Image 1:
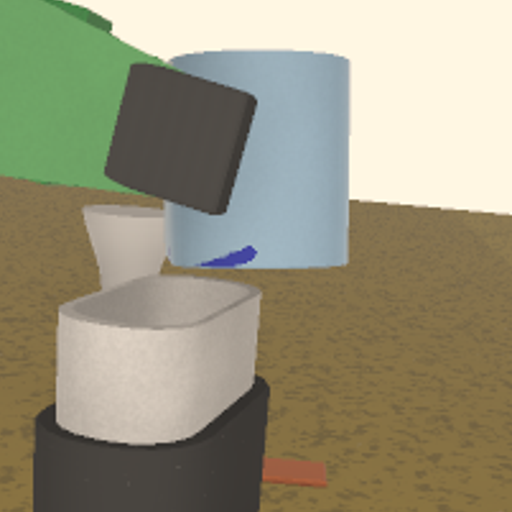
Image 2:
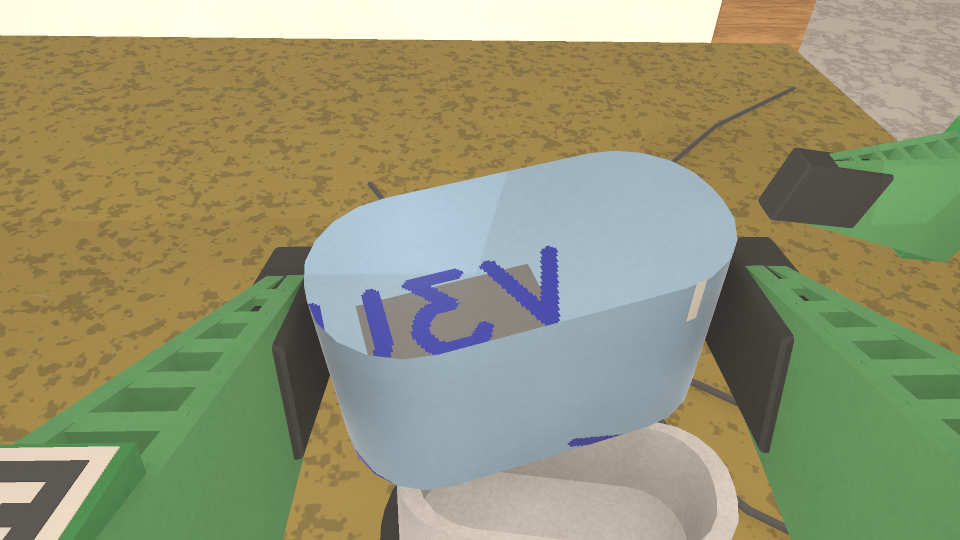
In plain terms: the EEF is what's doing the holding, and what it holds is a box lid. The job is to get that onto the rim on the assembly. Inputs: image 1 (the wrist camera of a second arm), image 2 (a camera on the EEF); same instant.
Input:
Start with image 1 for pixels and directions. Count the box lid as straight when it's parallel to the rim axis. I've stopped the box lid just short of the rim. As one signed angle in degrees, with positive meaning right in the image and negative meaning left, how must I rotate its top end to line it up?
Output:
5°

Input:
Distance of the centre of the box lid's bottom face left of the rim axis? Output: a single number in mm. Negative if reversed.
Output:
-14.5

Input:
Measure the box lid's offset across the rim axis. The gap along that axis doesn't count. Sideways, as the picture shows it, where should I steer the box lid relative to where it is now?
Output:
Further left

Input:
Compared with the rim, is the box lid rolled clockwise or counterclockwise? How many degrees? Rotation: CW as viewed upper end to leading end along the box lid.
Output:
counterclockwise, 23°

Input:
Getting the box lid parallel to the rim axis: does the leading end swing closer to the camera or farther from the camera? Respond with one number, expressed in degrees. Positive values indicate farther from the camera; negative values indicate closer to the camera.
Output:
6

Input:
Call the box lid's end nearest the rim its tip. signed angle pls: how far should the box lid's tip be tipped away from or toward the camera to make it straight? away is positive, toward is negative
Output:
+6°

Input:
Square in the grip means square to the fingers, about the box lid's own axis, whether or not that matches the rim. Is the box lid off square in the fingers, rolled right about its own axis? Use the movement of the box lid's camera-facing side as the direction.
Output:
yes

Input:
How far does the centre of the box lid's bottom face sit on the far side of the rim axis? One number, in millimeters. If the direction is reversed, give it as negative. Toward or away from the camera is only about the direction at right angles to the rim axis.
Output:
4.3

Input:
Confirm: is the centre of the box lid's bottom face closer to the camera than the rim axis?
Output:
no

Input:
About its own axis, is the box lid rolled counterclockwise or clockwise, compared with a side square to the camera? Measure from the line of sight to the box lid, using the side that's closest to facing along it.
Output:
counterclockwise
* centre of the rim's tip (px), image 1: (168, 298)
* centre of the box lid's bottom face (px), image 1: (249, 259)
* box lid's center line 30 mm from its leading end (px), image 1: (248, 91)
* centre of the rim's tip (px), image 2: (565, 474)
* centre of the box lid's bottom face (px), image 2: (520, 379)
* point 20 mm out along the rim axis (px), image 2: (582, 394)
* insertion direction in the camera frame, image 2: [-0.05, 0.77, 0.63]
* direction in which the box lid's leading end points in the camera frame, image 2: [0.03, 0.71, 0.71]
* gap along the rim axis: 7.7 mm
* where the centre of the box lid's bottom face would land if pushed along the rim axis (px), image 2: (516, 408)
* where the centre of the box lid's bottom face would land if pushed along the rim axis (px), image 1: (245, 299)

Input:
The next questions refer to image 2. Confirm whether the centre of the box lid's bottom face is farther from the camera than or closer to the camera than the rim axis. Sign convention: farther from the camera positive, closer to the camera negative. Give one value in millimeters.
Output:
11.4

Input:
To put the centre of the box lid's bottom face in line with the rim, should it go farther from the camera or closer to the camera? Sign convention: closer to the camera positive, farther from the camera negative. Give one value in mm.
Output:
11.4

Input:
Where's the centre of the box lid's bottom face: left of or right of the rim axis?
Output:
left

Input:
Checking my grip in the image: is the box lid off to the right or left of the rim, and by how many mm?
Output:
Left, 9.9 mm
